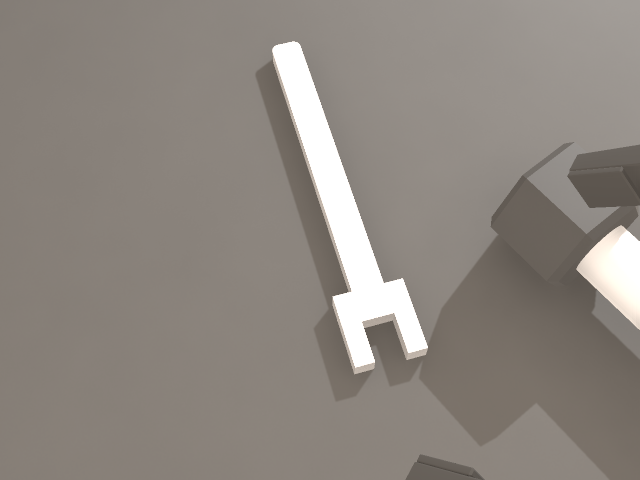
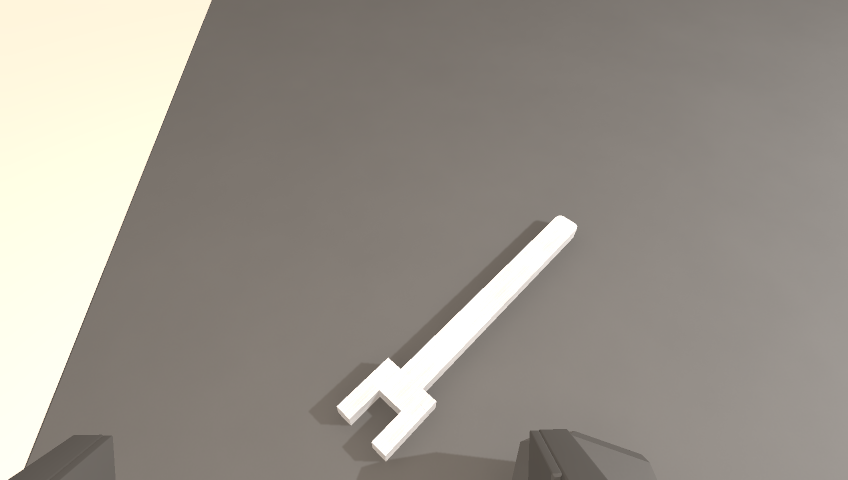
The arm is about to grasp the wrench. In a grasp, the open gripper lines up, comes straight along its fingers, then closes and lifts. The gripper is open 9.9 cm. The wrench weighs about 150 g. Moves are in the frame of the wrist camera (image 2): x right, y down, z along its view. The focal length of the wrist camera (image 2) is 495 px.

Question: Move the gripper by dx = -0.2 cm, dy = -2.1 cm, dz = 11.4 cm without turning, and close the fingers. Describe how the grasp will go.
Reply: A finger hits the wrench on the way in.

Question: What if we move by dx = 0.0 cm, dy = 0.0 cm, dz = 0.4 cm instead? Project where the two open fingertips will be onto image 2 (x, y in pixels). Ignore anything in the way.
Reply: (126, 457) and (524, 451)

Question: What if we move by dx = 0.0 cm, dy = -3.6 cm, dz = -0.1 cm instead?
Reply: (113, 314) and (529, 312)

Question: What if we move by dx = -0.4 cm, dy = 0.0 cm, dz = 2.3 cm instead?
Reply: (151, 427) and (496, 423)

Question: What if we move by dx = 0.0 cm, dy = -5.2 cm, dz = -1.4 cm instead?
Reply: (75, 245) and (541, 245)

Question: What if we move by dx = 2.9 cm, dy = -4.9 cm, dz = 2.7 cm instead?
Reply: (273, 255) and (607, 255)

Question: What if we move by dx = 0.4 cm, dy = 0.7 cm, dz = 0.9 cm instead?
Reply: (155, 474) and (537, 469)
